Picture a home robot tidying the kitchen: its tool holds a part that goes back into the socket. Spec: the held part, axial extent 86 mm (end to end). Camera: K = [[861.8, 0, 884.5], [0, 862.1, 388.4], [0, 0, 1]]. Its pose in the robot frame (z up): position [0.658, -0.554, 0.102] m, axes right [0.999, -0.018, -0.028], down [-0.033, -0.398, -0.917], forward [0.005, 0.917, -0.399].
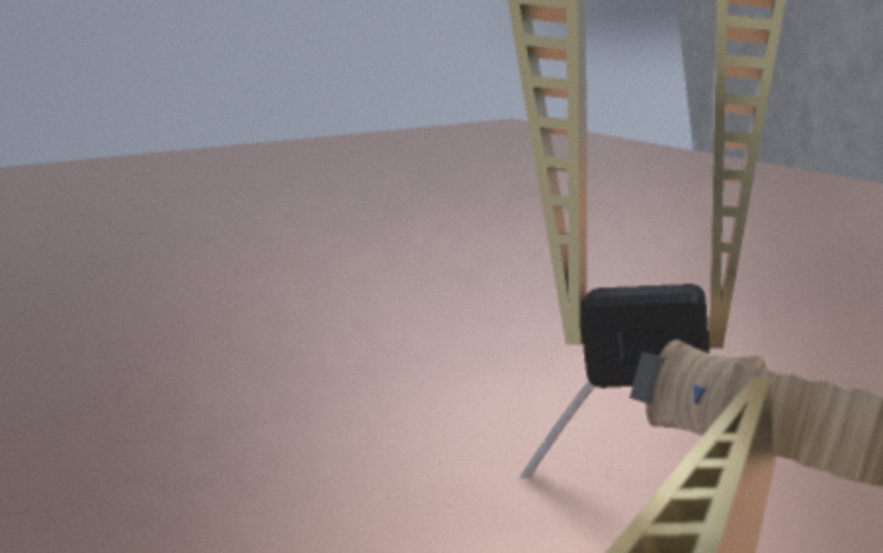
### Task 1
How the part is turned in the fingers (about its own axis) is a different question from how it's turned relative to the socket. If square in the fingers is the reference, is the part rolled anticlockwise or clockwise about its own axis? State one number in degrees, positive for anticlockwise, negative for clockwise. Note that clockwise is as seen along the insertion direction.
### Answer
-22.3
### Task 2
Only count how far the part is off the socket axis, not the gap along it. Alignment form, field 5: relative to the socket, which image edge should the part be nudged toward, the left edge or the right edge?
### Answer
Left edge
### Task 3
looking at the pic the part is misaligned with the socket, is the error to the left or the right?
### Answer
to the right
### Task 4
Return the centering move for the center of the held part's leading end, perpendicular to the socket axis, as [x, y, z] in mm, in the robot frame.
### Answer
[-4.4, -0.9, 0.2]
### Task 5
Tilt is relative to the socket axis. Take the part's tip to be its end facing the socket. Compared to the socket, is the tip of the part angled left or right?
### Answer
Left.
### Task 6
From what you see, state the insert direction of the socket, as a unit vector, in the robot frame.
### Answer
[-0.20, 0.98, -0.09]
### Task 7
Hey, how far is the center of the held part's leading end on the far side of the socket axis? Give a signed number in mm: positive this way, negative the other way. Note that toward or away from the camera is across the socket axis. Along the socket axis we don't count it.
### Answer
-1.0
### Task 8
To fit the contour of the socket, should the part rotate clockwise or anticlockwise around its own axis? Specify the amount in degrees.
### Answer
anticlockwise, 24.4 deg
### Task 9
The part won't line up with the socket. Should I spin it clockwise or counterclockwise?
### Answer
Spin it 24.4° counterclockwise.
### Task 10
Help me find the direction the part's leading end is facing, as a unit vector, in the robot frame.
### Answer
[-0.67, 0.73, -0.15]
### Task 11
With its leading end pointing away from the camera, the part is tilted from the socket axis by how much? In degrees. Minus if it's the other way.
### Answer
13.1
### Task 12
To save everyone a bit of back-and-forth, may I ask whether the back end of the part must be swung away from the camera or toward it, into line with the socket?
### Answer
Away
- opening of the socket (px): (642, 349)
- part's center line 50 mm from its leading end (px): (772, 412)
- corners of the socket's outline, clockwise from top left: (618, 330), (662, 327), (666, 368), (622, 371)
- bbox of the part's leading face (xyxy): [629, 353, 680, 406]
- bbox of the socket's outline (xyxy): [618, 327, 666, 371]
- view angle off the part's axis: 28.8 deg
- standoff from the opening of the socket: 31.0 mm
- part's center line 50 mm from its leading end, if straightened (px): (646, 455)
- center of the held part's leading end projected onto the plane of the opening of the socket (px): (659, 348)
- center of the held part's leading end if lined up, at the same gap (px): (636, 381)
